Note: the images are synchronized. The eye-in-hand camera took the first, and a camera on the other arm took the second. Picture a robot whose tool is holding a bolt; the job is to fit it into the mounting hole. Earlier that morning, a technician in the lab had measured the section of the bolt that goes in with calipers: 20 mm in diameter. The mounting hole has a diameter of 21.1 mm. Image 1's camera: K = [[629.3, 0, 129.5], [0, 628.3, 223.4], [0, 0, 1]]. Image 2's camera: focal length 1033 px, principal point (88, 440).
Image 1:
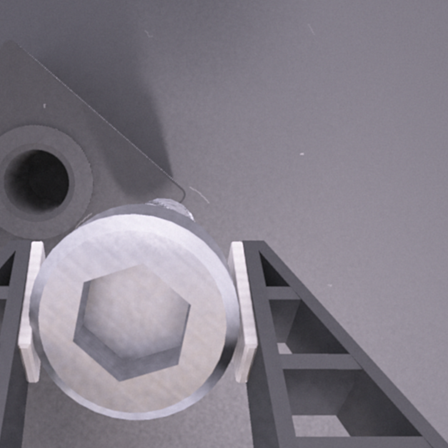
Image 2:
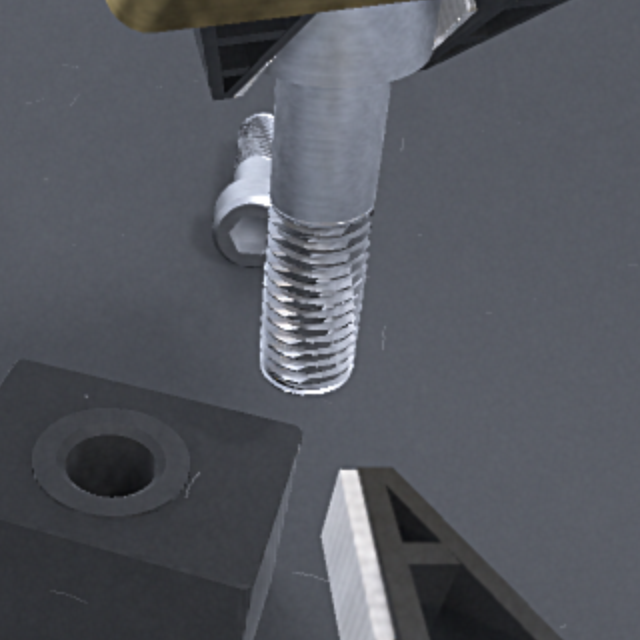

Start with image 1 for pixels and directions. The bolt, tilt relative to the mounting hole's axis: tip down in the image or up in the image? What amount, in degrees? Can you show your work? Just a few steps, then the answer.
Tip at (162, 232)
50 mm back along its center line: (149, 269)
If it were straight, that would be at (174, 268)
The difference has a component of 1.1 px down in the image
At about 4.88 px/mm, that's 1.1 / 4.88 = 0.2 mm
Its back end leans asin(0.2 / 50) = 0° that way
Final answer: 0°
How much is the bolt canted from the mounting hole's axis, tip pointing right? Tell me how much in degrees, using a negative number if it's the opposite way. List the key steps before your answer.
Tip at (162, 232)
50 mm back along its center line: (149, 269)
If it were straight, that would be at (174, 268)
The difference has a component of 24.9 px left
At about 4.98 px/mm, that's 24.9 / 4.98 = 5.0 mm
Its back end leans asin(5.0 / 50) = 6° that way, so its tip points right
Final answer: 6
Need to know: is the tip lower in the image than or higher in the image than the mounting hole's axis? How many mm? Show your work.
Tip at (162, 232), mounting hole at (35, 182)
Gap along the axis ≈ 25.2 mm
Pushed straight in, it lands at (158, 221)
Its miss has a component of 38.4 px down in the image
Scale that way ≈ 3.13 px/mm
Offset = 38.4 / 3.13 = 12.3 mm
Final answer: lower, 12.3 mm
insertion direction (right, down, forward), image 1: [0.00, -0.13, 0.99]
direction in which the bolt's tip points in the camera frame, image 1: [0.10, -0.14, 0.99]
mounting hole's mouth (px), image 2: (111, 458)
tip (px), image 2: (305, 368)
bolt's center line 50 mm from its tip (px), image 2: (325, 157)
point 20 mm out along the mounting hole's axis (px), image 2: (114, 390)
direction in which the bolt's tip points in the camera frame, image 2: [0.07, 0.72, 0.69]
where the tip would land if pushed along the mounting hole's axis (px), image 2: (287, 454)
